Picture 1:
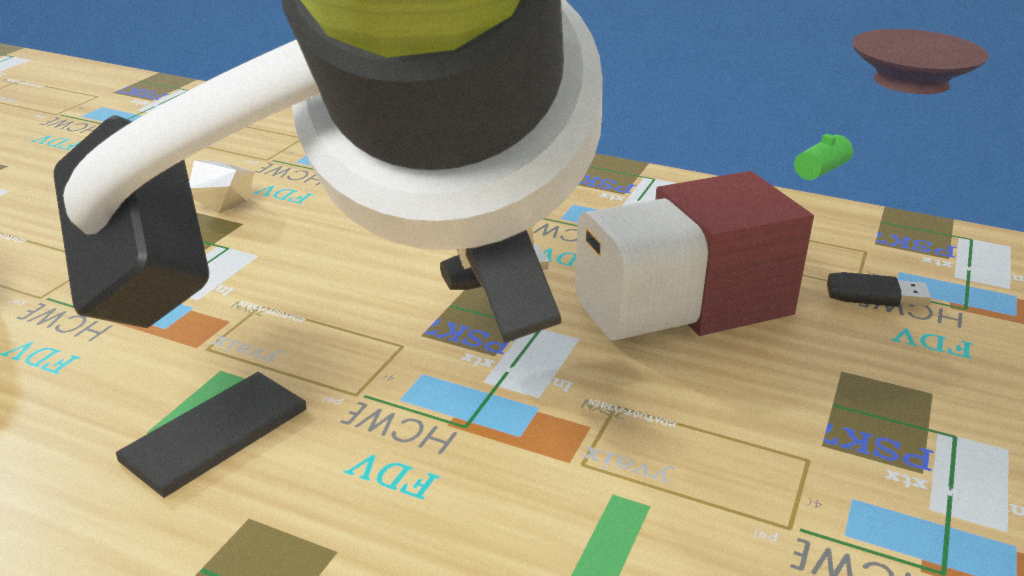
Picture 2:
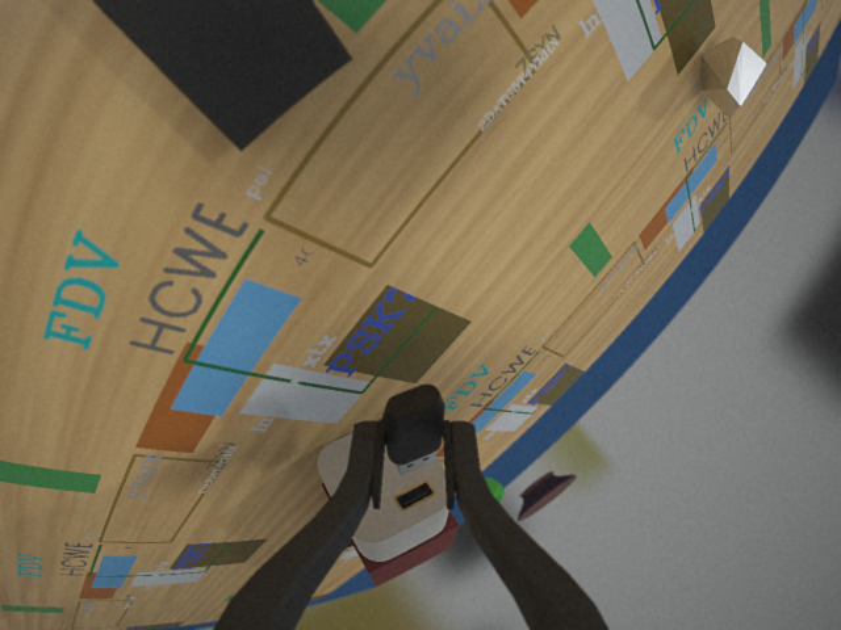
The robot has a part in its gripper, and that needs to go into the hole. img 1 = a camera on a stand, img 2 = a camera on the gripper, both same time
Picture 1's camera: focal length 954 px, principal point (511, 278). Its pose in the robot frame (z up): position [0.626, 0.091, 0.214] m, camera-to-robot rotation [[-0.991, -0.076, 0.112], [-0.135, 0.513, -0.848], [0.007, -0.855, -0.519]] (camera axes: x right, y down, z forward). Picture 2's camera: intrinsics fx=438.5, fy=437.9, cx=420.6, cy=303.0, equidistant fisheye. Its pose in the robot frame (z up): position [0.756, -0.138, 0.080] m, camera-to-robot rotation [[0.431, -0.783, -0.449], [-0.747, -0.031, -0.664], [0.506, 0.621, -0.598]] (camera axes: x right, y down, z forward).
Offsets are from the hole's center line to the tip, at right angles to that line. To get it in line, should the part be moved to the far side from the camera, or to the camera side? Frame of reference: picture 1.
To the camera side, 3.6 mm.

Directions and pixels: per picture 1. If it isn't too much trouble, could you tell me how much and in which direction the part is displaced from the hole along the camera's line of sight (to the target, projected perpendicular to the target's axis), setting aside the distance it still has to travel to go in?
3.6 mm away from the camera

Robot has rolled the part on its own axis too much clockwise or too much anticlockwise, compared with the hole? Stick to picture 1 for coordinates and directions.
clockwise

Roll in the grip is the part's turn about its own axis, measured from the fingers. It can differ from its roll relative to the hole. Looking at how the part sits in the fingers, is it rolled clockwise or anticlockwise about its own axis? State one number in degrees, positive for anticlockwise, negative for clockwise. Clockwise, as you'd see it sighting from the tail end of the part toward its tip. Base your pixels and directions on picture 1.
25

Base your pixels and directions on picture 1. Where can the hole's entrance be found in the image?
(593, 242)

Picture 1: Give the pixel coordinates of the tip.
(542, 256)

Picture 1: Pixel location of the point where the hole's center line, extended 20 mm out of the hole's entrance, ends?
(545, 250)

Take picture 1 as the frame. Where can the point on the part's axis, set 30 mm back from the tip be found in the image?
(469, 271)

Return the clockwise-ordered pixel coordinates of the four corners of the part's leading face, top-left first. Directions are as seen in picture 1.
(536, 243), (549, 260), (548, 269), (536, 252)

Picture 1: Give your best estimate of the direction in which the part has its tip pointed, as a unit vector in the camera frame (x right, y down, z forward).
[0.93, -0.19, 0.33]

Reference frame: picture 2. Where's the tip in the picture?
(415, 463)

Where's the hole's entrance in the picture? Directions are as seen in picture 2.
(414, 495)

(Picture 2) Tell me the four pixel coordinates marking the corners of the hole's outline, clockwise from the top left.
(395, 498), (426, 482), (433, 493), (402, 509)

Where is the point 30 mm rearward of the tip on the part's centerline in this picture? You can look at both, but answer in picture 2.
(413, 418)

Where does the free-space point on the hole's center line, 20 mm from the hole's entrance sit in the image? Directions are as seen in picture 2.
(415, 475)

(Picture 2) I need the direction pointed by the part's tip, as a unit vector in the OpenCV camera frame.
[0.00, 0.69, 0.72]

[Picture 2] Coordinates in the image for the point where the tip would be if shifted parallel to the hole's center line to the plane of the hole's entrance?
(414, 485)

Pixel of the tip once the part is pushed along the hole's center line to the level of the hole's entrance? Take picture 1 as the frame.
(590, 247)
